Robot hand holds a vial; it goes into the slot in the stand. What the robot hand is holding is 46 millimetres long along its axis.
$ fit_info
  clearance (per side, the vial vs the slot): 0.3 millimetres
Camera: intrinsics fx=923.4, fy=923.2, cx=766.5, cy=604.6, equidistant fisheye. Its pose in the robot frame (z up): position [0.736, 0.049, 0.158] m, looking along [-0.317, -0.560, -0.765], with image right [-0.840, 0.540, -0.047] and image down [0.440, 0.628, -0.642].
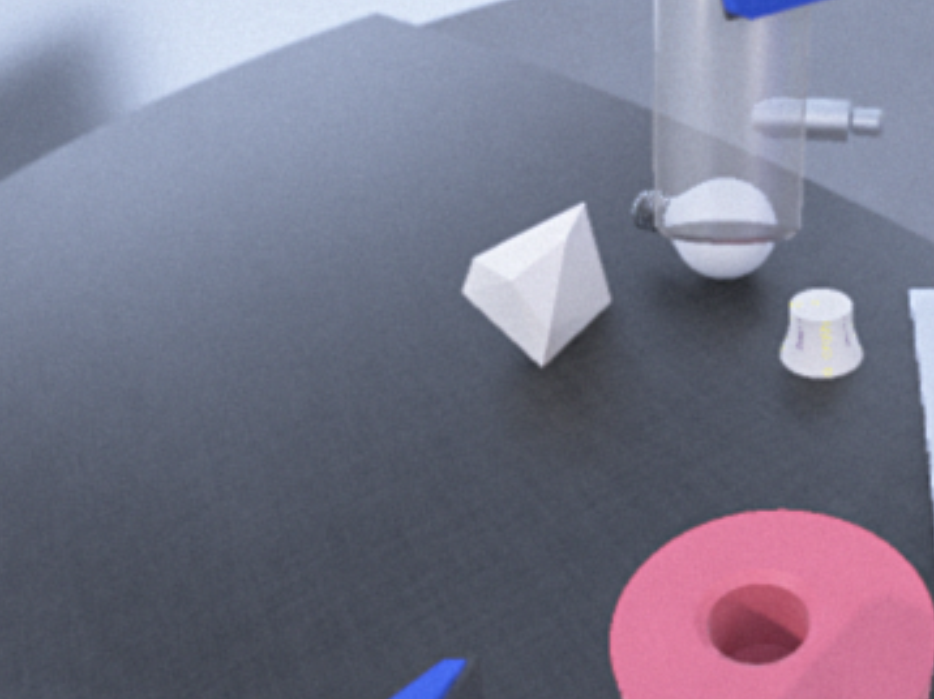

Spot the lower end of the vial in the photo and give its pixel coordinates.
(727, 231)

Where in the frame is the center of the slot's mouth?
(757, 615)

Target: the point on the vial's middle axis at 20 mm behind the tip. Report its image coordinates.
(730, 72)

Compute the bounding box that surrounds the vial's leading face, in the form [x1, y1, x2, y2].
[661, 219, 792, 245]

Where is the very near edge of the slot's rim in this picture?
(761, 657)

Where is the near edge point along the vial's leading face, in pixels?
(730, 245)

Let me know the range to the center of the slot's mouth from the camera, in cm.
16.2 cm

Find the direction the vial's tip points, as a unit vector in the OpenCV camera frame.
[-0.03, 0.82, 0.57]

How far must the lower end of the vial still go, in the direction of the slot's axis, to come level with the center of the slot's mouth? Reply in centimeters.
7.28 cm

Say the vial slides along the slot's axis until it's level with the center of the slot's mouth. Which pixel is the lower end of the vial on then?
(758, 609)

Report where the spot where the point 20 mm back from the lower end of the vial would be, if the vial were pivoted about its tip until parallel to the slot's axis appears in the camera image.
(715, 80)

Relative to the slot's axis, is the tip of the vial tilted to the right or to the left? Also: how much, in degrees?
left, 5°

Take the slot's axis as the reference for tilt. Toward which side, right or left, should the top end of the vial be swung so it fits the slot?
left

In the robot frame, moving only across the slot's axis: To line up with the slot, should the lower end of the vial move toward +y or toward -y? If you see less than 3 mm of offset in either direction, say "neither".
neither

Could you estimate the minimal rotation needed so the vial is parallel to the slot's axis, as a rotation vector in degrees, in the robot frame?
[-11, 12, 0]

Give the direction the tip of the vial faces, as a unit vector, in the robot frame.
[0.21, 0.18, -0.96]

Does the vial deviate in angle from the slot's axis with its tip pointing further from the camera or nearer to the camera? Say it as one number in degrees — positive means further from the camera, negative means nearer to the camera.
-15

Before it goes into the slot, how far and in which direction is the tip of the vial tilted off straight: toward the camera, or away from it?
15° toward the camera

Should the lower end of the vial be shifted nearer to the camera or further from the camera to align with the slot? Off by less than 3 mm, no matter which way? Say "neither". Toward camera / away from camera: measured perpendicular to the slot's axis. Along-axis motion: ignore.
neither

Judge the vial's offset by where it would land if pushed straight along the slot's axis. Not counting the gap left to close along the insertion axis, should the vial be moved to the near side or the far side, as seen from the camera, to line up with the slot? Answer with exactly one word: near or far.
near
